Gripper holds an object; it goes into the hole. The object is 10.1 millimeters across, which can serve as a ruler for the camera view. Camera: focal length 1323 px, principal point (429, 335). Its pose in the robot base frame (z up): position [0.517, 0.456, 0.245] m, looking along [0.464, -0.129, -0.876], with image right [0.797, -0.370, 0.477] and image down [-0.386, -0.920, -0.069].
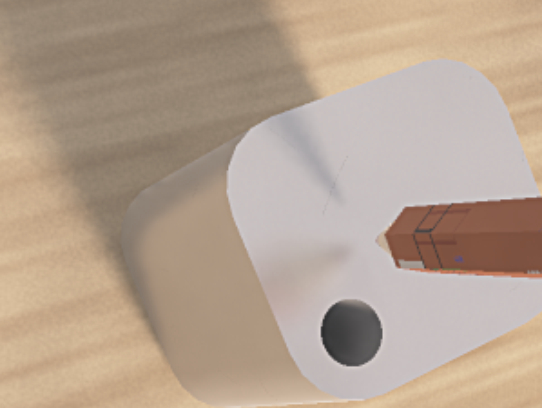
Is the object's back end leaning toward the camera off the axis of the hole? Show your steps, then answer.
If it were straight, the object would be seen about 28° from end-on
It's seen about 20° from end-on
Its back end leans 28 - 20 = 8° toward the camera, so its leading end points away from the camera
So: yes
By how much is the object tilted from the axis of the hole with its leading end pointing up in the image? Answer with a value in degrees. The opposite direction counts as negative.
6
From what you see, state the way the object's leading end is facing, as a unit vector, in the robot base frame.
[0.15, 0.08, -0.99]
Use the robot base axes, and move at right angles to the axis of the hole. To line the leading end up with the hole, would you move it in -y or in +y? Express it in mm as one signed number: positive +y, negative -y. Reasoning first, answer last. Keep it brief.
Move down in the image ≈ 13.0 mm, along [-0.17, -0.98, 0.00]
Move away from the camera ≈ -5.6 mm, along [0.98, -0.17, 0.00]
y: 13.0 × -0.98 + -5.6 × -0.17 = -11.8 mm
So: -11.8
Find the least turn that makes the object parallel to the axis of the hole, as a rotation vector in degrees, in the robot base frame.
[-4, 9, 0]
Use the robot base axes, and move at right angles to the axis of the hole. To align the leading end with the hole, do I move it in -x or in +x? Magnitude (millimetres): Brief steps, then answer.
Move down in the image ≈ 13.0 mm, along [-0.17, -0.98, 0.00]
Move away from the camera ≈ -5.6 mm, along [0.98, -0.17, 0.00]
x: 13.0 × -0.17 + -5.6 × 0.98 = -7.7 mm
So: -x, 7.7 mm
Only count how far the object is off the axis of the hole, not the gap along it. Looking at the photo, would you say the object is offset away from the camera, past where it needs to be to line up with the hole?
Yes
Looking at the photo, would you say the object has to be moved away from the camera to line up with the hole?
No
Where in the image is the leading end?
(378, 240)
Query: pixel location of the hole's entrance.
(352, 332)
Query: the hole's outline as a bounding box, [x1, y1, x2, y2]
[320, 298, 382, 366]
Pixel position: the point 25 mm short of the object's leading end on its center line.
(440, 239)
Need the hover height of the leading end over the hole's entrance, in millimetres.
5.1 mm
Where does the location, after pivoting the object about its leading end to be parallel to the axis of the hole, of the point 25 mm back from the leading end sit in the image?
(458, 216)
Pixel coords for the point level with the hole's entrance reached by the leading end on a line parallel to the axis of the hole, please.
(364, 244)
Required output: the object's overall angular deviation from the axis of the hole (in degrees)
10 deg
